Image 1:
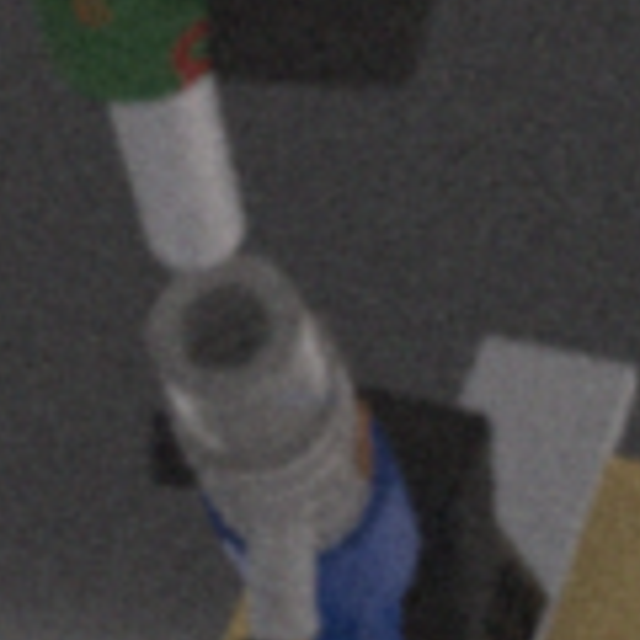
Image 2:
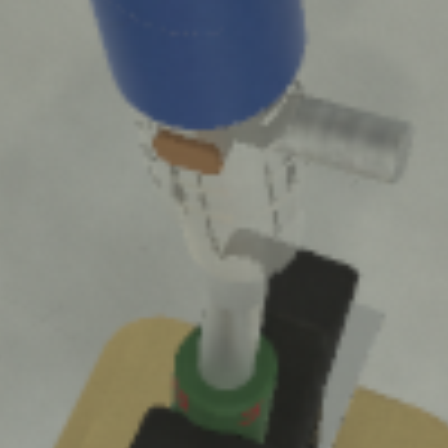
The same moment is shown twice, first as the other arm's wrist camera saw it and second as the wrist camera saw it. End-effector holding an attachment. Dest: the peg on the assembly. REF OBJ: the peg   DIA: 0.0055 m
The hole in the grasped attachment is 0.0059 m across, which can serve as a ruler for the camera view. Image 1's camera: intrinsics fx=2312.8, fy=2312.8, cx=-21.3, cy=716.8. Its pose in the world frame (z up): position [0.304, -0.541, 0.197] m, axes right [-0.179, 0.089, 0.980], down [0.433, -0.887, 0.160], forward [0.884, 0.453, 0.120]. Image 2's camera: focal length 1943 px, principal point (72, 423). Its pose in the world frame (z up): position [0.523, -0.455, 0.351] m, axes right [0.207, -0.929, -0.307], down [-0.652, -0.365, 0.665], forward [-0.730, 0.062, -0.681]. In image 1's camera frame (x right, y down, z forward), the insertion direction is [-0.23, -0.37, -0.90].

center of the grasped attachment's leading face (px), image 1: (224, 326)
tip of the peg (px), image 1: (196, 229)
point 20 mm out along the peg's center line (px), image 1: (240, 400)
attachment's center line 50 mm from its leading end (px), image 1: (337, 563)
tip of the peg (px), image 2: (236, 283)
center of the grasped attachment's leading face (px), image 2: (244, 230)
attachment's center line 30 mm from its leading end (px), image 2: (203, 31)
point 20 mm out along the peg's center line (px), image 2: (251, 174)
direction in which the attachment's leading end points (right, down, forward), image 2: [0.17, 0.37, 0.91]
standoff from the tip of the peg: 11 mm
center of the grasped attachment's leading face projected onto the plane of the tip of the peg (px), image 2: (236, 285)
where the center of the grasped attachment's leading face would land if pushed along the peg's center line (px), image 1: (199, 230)
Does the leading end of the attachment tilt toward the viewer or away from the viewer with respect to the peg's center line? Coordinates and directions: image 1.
toward
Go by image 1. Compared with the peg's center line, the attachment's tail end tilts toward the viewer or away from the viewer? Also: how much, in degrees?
away, 8°
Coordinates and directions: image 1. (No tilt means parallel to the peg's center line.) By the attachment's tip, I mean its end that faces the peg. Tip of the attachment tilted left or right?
Left
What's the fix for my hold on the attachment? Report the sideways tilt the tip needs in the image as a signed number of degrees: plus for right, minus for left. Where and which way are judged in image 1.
5°
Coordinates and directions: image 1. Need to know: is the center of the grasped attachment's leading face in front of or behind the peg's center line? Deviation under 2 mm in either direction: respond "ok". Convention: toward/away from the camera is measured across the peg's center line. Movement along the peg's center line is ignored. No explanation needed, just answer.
ok
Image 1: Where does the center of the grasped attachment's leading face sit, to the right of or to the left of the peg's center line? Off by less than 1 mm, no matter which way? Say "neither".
neither
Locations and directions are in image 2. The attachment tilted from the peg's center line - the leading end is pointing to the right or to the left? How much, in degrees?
right, 9°
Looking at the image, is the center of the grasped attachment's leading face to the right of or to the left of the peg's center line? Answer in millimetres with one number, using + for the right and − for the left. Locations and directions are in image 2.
0
